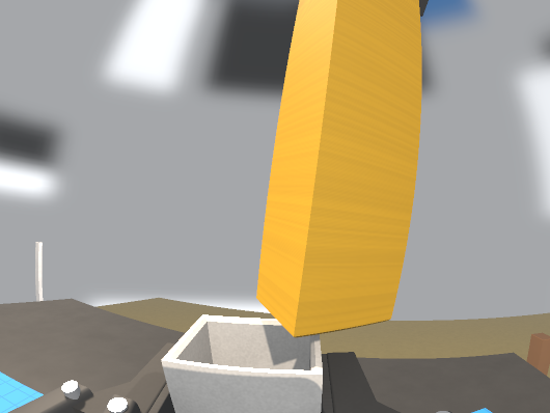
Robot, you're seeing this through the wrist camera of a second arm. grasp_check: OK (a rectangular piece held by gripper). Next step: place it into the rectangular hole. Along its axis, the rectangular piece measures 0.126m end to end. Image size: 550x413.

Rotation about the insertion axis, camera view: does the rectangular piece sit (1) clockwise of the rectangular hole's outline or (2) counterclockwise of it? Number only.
2
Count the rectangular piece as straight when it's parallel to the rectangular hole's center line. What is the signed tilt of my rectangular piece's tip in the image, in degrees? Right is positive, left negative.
-7°
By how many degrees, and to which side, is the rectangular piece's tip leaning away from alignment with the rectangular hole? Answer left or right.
7 degrees, left
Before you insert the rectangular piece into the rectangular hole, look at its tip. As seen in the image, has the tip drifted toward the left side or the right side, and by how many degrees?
The left side, 7 degrees
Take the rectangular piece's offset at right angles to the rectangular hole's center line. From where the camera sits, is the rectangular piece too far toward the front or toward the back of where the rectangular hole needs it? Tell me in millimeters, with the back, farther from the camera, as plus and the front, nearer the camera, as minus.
+7 mm
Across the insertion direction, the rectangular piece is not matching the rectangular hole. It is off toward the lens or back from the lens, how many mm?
Back from the lens, 7 mm.
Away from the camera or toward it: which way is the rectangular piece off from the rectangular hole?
away
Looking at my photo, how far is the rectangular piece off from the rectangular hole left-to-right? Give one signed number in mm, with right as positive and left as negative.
+18 mm
